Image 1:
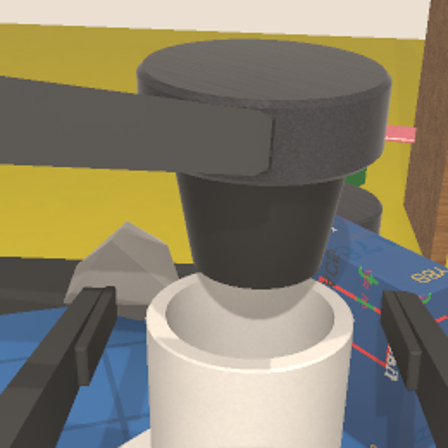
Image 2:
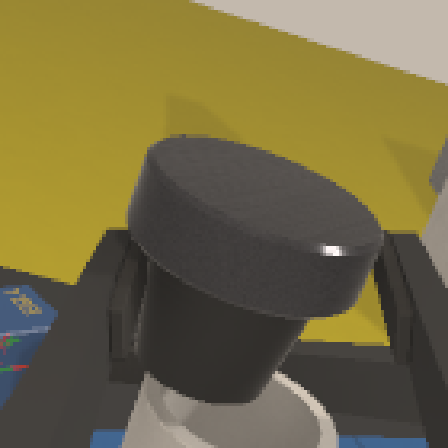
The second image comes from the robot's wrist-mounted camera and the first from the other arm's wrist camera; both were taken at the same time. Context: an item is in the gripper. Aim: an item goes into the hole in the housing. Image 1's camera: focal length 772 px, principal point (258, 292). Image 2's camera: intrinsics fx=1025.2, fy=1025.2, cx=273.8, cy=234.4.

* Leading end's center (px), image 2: (200, 364)
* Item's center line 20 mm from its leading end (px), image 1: (261, 158)
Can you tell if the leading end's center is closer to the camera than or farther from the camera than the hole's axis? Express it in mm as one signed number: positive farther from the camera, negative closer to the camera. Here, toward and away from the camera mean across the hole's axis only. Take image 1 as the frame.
10
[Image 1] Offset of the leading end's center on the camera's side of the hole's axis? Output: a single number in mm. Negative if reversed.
-10
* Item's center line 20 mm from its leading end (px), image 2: (236, 270)
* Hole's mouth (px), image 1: (250, 312)
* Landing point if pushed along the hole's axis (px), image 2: (189, 393)
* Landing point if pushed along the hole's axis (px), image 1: (255, 286)
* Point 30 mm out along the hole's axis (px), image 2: (296, 269)
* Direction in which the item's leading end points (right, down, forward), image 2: [-0.35, 0.87, 0.35]
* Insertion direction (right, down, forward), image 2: [-0.33, 0.88, 0.36]
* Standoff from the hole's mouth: 6 mm
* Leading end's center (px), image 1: (256, 257)
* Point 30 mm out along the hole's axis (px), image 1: (255, 156)
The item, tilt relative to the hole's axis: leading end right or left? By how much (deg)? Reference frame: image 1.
0 deg
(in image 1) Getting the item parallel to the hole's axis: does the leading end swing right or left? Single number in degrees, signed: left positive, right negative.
0
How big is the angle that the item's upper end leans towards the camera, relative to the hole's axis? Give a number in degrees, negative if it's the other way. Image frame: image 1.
1
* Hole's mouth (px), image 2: (242, 408)
